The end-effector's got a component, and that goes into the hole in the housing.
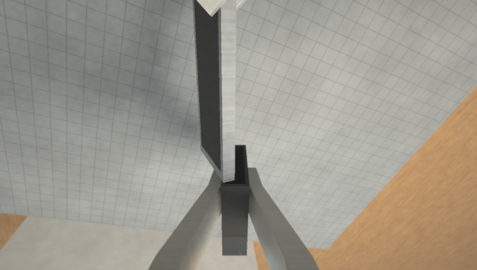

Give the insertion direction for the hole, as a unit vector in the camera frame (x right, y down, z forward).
[-0.01, 0.93, 0.37]
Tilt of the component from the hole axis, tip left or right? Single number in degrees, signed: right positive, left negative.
0
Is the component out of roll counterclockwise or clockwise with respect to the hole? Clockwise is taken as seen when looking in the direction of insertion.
Counterclockwise
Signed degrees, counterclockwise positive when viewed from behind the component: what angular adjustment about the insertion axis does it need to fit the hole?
-24
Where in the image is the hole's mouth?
(235, 161)
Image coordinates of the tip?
(215, 162)
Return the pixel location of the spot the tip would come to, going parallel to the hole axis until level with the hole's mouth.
(215, 163)
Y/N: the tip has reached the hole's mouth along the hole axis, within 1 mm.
Yes
